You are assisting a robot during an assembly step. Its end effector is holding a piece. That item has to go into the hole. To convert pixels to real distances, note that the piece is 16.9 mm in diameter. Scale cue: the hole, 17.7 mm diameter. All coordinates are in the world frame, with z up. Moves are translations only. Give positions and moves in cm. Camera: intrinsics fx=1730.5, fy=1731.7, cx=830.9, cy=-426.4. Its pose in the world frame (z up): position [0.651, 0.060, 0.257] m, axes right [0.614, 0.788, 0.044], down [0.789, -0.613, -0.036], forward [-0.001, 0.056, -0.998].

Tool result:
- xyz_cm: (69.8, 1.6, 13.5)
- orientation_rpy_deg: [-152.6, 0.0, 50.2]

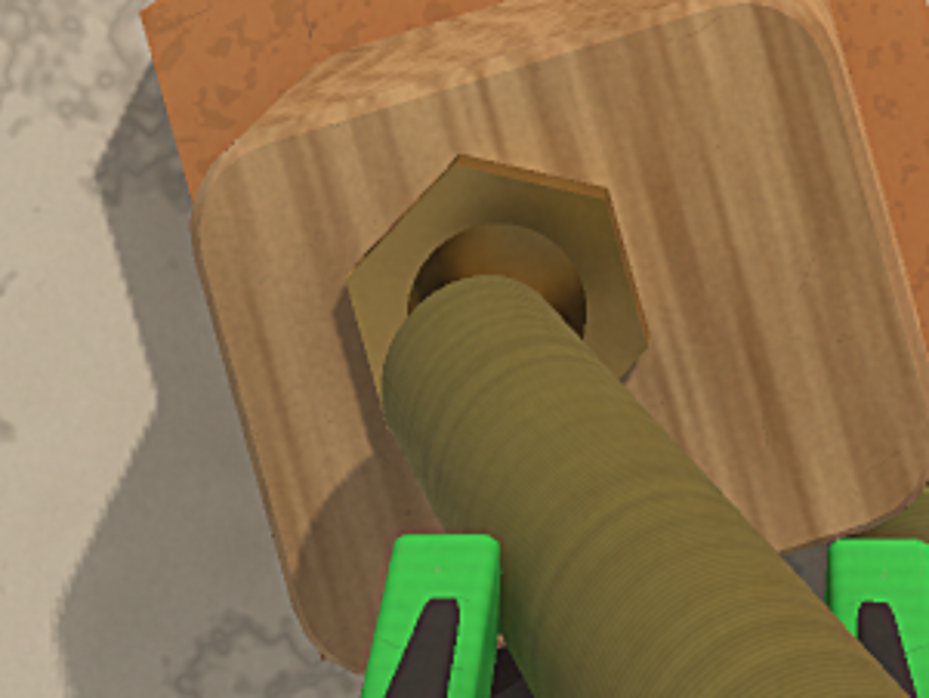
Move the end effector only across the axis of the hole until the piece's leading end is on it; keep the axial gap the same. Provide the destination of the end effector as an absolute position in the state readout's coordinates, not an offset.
(69.8, 1.6, 13.5)
